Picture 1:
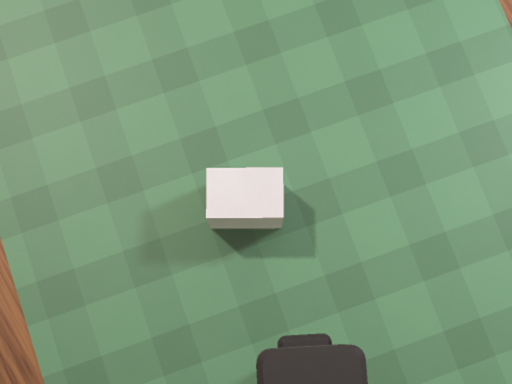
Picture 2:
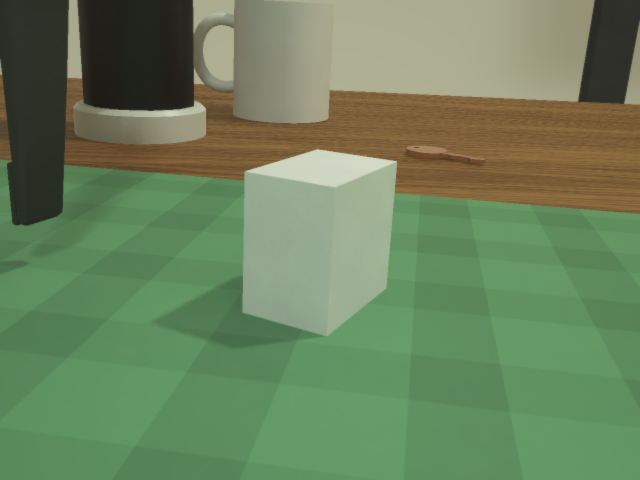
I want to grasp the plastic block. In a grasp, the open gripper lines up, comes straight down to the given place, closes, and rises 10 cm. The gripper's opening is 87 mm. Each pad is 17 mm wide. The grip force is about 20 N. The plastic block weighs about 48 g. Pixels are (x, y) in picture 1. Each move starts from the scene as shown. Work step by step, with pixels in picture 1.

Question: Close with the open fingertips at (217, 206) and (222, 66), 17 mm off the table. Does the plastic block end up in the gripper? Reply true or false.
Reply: Way in: a finger hits the plastic block at (206, 199).
Answer: false

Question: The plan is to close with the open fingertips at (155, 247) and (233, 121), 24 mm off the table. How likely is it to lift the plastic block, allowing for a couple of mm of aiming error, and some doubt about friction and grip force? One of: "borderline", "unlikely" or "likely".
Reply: Way in: clear.
The fingers overlap it by 20 mm from their tips.
They only catch its edge, so the first finger pushes it aside.
Answer: unlikely
